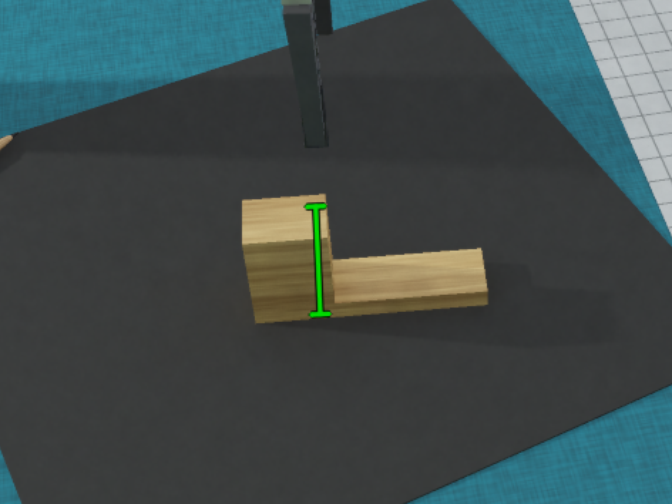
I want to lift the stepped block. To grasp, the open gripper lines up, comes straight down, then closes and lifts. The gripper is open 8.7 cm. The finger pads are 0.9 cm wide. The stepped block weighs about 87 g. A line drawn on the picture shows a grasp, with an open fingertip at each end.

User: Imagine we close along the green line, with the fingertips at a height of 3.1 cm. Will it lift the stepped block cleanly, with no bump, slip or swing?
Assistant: Yes.
